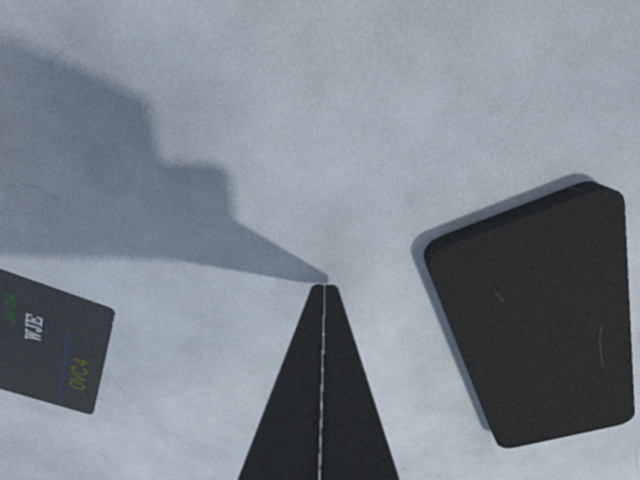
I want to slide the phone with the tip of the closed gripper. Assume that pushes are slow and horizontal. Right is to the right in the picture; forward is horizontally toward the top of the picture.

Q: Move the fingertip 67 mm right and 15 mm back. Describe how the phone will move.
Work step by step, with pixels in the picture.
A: The push goes from (324, 287) to (483, 318).
In the picture, it goes mostly right.
The center of mass is at (539, 344).
The push's line passes above the center of mass.
Pushing right, above the center of mass, turns it clockwise.
Answer: It slides, and turns clockwise by about 10° (seen from above).
